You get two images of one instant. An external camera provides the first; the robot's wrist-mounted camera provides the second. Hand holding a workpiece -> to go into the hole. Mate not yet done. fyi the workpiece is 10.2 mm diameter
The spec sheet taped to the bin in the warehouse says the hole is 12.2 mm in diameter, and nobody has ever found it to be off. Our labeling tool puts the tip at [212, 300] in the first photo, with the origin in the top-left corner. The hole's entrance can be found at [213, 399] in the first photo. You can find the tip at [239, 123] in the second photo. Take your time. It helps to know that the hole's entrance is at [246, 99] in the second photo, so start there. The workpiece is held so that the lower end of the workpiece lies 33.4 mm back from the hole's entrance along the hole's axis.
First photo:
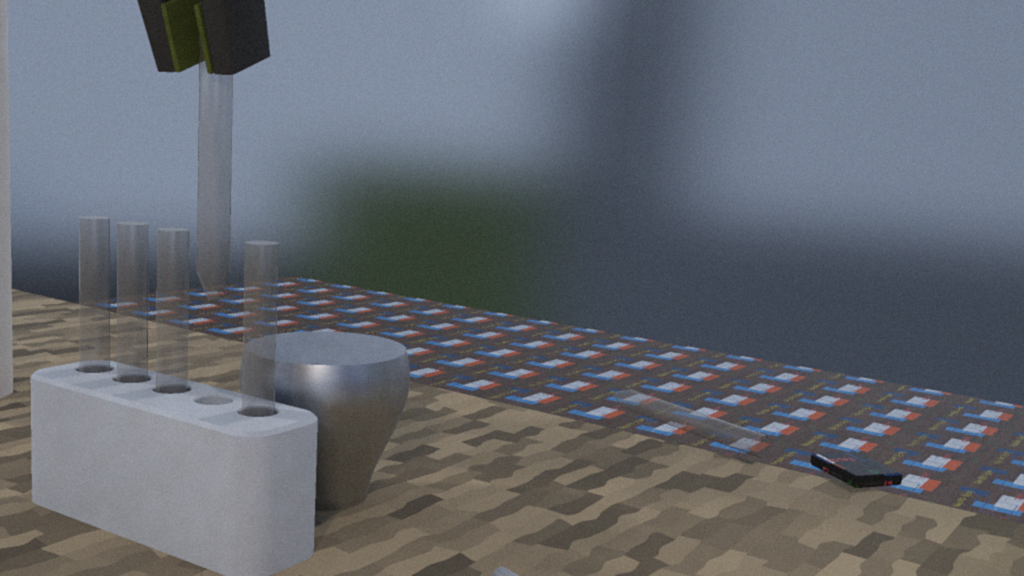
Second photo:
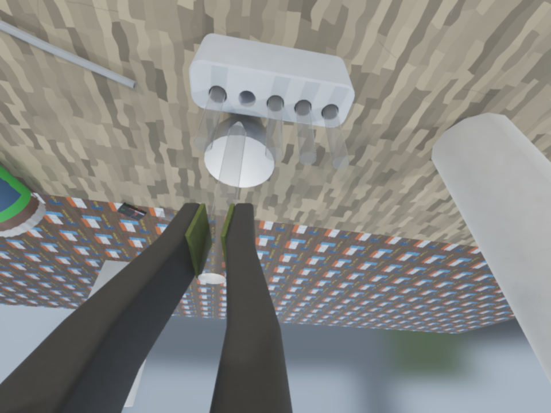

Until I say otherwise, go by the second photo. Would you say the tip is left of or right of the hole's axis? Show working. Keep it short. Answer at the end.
Tip at [239, 123], hole at [246, 99]
Gap along the axis ≈ 33.4 mm
Pushed straight in, it lands at [244, 94]
Its miss has a component of 3.6 px left
Scale that way ≈ 1.48 px/mm
Offset = 3.6 / 1.48 = 2.4 mm
Answer: left
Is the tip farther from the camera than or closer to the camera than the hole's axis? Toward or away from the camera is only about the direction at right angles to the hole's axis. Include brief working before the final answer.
The second photo: tip at [239, 123], hole at [246, 99]
The first photo: tip at [212, 300], hole at [213, 399]
Let g be the gap along the axis, d the offset away from the second photo's camera, and s the offset to the right in the second photo
s ≈ -2.4 mm
In the second photo it looks 14.2 mm out along the axis: 0.5 g + 0.87 d + 0.01 s = 14.2
In the first photo it looks 31.4 mm out along the axis: 0.97 g + 0.16 d + 0.2 s = 31.4
Solving: g = 33.3 mm, d = -2.8 mm
Answer: closer
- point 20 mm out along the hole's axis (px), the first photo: [214, 339]
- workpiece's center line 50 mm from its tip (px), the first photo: [215, 141]
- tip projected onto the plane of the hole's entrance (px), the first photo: [211, 402]
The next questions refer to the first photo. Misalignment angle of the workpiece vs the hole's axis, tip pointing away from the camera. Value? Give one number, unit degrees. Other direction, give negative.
0
